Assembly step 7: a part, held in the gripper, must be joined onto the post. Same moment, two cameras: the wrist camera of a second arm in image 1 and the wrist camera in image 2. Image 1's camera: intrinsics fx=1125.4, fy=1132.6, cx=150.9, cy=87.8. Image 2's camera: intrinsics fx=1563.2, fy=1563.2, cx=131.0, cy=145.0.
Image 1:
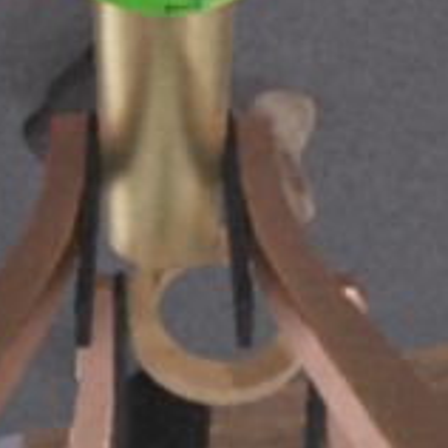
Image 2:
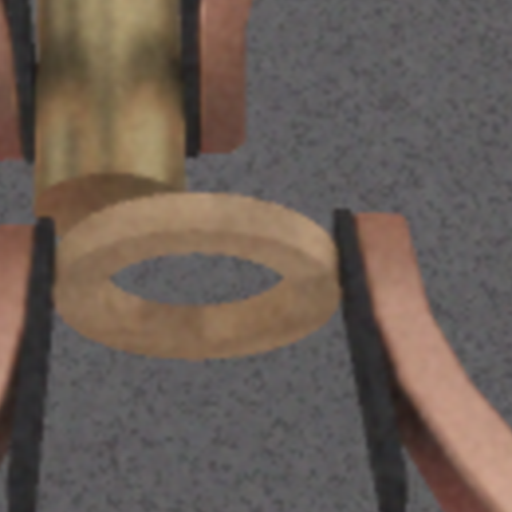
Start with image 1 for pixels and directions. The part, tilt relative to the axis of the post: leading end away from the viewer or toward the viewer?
Away
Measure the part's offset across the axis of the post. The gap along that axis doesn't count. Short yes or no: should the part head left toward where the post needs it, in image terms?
Yes
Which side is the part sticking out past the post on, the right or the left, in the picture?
right
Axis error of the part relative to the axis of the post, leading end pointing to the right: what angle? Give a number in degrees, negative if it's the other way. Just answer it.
1.3
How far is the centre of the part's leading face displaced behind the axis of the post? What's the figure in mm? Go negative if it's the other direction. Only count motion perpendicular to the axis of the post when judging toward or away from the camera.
-7
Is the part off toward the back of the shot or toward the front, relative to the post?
Toward the front
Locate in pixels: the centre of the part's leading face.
(220, 303)
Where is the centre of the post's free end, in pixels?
(161, 220)
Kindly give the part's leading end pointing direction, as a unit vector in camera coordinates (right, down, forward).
[0.03, -0.67, -0.74]
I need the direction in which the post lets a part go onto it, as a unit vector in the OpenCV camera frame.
[0.00, -0.65, -0.76]
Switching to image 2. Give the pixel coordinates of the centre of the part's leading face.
(195, 262)
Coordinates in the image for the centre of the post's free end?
(110, 210)
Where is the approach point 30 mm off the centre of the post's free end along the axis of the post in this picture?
(112, 481)
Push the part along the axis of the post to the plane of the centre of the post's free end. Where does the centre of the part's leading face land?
(192, 172)
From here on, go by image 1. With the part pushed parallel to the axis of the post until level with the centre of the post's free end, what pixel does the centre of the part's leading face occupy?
(224, 266)
